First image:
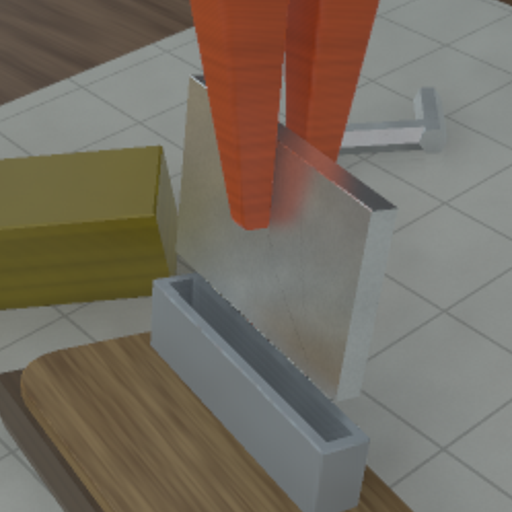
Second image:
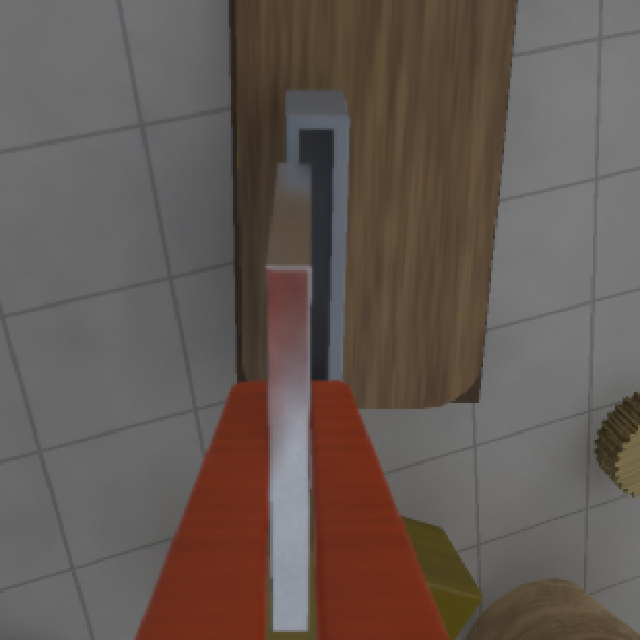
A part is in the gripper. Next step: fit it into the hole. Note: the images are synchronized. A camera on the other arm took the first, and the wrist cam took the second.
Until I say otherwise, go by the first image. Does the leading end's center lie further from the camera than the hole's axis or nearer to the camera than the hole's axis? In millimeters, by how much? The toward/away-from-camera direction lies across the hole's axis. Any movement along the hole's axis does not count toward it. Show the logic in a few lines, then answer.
The first image: leading end at (260, 319), hole at (254, 353)
The second image: leading end at (294, 323), hole at (314, 289)
Let g be the gap along the axis, d the offset away from the first image's camera, and s the offset to the right in the first image
s ≈ 0.7 mm
In the first image it looks 7.2 mm out along the axis: 0.85 g + 0.53 d = 7.2
In the second image it looks -4.1 mm across the axis (right is positive): -0.61 d - 0.79 s = -4.1
Solving: g = 4.8 mm, d = 5.8 mm
Final answer: further, 5.8 mm
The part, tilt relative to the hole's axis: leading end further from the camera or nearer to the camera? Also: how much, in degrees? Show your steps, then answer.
If it were straight, the part would be seen about 60° from end-on
It's seen about 60° from end-on
Its tail end leans 60 - 60 = 0°
Final answer: 0°
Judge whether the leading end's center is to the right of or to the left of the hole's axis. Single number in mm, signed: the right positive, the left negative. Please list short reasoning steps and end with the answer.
Leading end at (260, 319), hole at (254, 353)
Gap along the axis ≈ 4.9 mm
Pushed straight in, it lands at (258, 339)
Its miss has a component of 3.2 px to the right
Scale that way ≈ 4.83 px/mm
Offset = 3.2 / 4.83 = 0.7 mm
Final answer: 0.7
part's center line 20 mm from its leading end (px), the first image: (272, 231)
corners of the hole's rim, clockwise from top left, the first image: (167, 282), (193, 278), (353, 434), (326, 442)
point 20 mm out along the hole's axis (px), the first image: (263, 267)
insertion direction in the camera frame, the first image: [-0.18, 0.78, 0.60]
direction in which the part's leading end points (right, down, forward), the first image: [-0.20, 0.79, 0.58]
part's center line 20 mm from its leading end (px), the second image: (292, 385)
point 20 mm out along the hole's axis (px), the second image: (317, 346)
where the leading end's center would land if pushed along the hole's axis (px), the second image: (294, 309)
